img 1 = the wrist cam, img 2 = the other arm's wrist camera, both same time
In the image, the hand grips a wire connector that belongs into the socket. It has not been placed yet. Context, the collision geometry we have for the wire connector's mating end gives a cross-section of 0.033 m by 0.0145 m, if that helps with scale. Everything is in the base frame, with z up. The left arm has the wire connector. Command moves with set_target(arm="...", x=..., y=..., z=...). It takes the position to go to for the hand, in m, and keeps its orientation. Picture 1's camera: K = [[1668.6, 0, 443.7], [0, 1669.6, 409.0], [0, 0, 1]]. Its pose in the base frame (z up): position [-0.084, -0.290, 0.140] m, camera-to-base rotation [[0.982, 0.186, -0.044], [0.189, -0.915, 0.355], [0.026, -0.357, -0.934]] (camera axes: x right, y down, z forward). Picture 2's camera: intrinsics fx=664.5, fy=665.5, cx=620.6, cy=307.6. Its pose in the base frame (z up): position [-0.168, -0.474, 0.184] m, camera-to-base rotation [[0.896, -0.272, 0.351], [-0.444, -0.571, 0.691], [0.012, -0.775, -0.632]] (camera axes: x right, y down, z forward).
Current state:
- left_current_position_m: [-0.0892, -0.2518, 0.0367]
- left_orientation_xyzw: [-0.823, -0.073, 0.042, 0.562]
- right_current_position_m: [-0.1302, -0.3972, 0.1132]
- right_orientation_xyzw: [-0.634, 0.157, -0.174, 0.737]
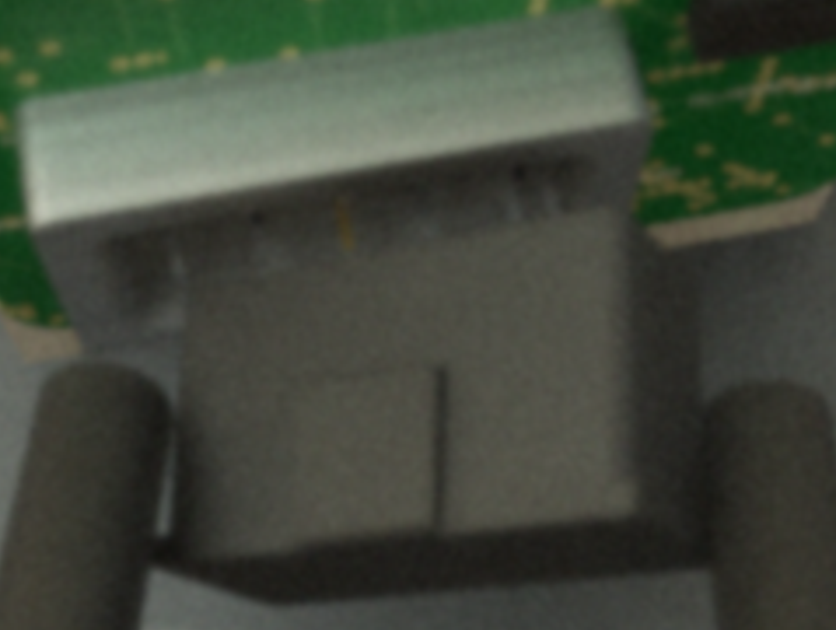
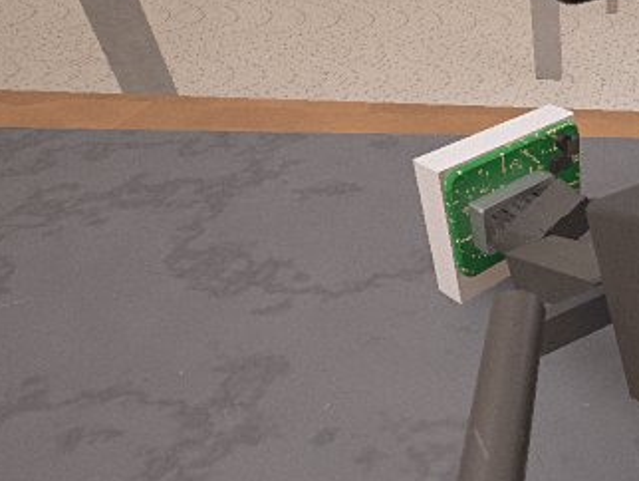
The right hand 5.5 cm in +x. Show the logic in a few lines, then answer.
Now at [-0.1302, -0.3972, 0.1132]
Move by [0.0550, 0.0000, 0.0000]
x: -0.1302 + 0.0550 = -0.0752
y: -0.3972 + 0.0000 = -0.3972
z: 0.1132 + 0.0000 = 0.1132
Answer: set_target(arm="right", x=-0.0752, y=-0.3972, z=0.1132)
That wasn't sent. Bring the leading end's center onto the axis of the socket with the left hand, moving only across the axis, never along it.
set_target(arm="left", x=-0.0939, y=-0.2538, z=0.0366)
